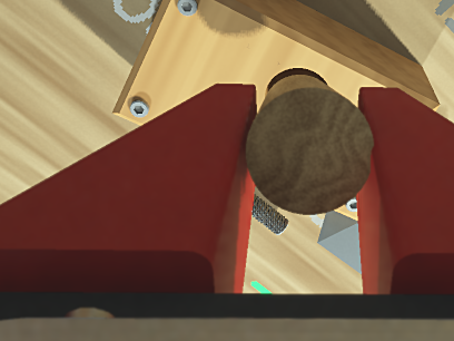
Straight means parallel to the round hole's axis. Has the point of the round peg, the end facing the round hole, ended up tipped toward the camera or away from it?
Away from it

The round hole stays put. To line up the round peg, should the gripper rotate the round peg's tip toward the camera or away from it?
Rotate the tip 20° toward the camera.

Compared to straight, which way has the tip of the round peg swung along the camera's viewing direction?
Away from the camera

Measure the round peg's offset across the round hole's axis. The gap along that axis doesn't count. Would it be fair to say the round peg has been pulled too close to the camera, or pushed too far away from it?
pulled
